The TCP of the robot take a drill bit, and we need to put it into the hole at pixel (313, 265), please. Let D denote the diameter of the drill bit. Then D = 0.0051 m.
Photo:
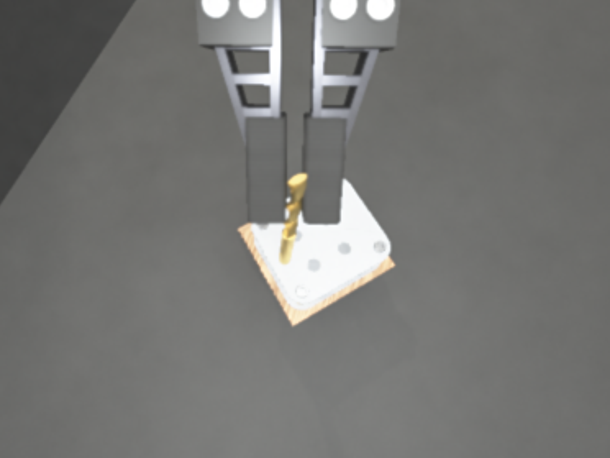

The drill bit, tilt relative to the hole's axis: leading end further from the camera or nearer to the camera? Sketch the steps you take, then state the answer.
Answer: Leading end at x=284, y=259
50 mm back along its center line: x=293, y=204
If it were straight, that would be at x=286, y=211
The difference has a component of 8.6 px further from the camera
At about 3.17 px/mm, that's 8.6 / 3.17 = 2.7 mm
Its rear end leans asin(2.7 / 50) = 3° that way, so its leading end points nearer to the camera
Answer: Nearer
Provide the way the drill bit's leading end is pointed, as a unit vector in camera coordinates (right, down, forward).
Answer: [-0.07, 0.40, 0.91]
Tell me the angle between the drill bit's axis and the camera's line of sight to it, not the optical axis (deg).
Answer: 19
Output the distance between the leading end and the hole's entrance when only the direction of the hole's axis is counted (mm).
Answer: 0.5
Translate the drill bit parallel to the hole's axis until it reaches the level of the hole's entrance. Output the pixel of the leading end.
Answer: x=284, y=259
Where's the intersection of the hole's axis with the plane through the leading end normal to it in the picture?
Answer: x=314, y=264
